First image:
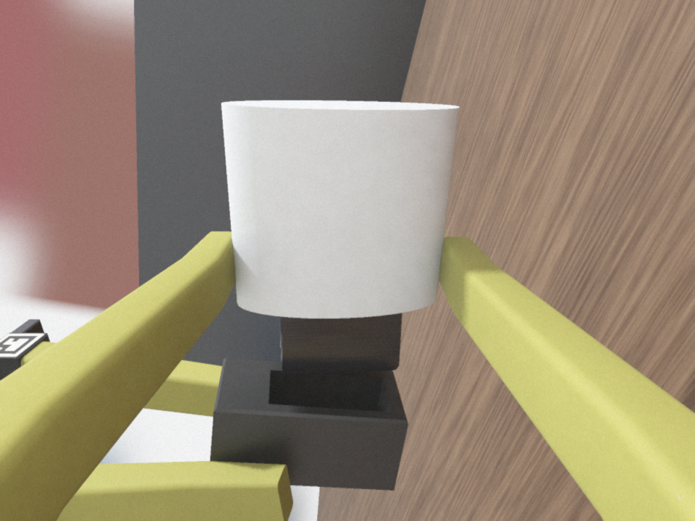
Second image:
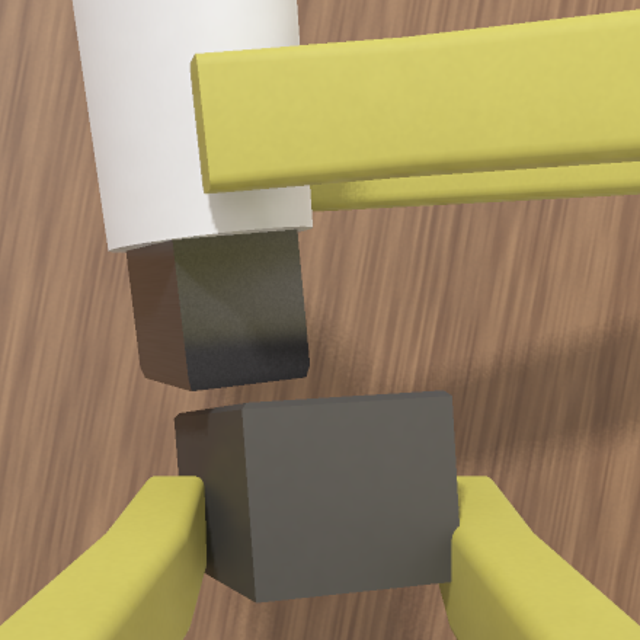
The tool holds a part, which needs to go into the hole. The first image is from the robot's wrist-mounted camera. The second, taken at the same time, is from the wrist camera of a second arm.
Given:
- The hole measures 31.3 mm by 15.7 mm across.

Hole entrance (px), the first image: (329, 390)
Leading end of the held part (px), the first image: (337, 359)
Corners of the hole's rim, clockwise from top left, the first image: (270, 369), (382, 378), (391, 412), (268, 404)
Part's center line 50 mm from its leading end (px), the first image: (341, 180)
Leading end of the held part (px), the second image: (220, 377)
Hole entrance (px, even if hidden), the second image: (291, 403)
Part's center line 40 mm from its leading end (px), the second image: (185, 62)
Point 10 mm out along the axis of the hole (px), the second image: (286, 328)
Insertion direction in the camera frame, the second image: [0.07, 0.99, 0.08]
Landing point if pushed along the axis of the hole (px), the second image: (222, 408)
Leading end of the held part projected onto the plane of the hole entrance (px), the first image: (335, 372)
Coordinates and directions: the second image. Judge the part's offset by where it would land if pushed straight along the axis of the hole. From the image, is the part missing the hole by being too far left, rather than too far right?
Yes
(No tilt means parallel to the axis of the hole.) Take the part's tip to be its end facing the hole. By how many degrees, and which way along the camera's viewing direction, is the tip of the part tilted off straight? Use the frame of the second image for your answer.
7° away from the camera
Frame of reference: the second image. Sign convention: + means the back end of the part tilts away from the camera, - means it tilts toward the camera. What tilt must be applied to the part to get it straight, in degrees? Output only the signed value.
+7
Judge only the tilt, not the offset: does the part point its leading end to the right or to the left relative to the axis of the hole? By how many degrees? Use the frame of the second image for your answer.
Right, 2°
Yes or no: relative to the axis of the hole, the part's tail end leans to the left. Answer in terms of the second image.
Yes
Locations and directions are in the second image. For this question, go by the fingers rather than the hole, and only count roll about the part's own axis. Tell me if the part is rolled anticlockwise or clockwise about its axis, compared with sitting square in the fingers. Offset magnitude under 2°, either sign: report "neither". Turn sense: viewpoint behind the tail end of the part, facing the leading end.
Anticlockwise
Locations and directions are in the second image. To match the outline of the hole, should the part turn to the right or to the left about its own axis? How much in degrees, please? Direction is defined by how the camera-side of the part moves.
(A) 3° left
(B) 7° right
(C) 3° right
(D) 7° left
A
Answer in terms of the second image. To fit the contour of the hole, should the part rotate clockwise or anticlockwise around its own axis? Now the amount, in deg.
Clockwise, 3°
